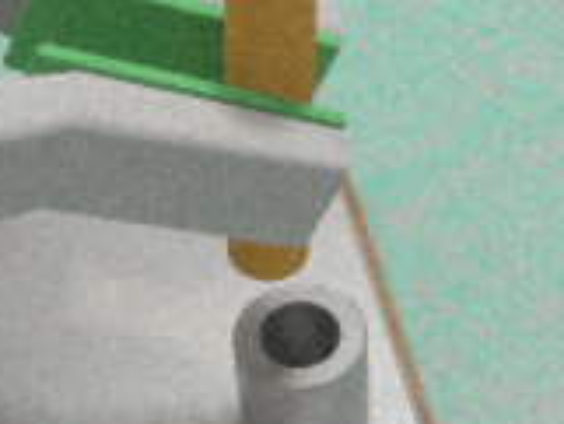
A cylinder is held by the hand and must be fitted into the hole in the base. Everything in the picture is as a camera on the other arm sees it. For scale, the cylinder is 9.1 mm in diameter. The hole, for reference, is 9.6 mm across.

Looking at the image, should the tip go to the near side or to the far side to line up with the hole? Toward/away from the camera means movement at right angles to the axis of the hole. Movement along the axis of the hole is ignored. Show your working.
Tip at [268, 253], hole at [299, 334]
Gap along the axis ≈ 13.4 mm
Pushed straight in, it lands at [274, 324]
Its miss has a component of 11.6 px to the far side
Scale that way ≈ 6.91 px/mm
Offset = 11.6 / 6.91 = 1.7 mm
Answer: near side

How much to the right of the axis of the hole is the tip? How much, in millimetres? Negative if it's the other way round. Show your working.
Tip at [268, 253], hole at [299, 334]
Gap along the axis ≈ 13.4 mm
Pushed straight in, it lands at [274, 324]
Its miss has a component of 24.7 px left
Scale that way ≈ 8.66 px/mm
Offset = 24.7 / 8.66 = 2.9 mm
Answer: -2.9

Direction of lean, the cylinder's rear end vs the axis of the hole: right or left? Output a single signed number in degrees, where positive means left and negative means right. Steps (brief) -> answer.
Tip at [268, 253]
30 mm back along its center line: [270, 66]
If it were straight, that would be at [252, 68]
The difference has a component of 17.3 px right
At about 9.95 px/mm, that's 17.3 / 9.95 = 1.7 mm
Its rear end leans asin(1.7 / 30) = 3° that way, so its tip points left
Answer: -3
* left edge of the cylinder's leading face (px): [233, 254]
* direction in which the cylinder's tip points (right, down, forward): [-0.10, 0.64, 0.76]
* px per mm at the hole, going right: 8.7
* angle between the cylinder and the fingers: 70 degrees
